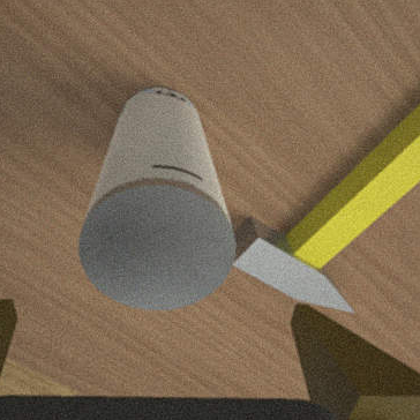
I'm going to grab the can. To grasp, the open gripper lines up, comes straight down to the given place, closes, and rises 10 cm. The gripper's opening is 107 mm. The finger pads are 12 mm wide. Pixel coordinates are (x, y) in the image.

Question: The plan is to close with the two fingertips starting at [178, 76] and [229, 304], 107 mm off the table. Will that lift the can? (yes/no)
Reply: yes
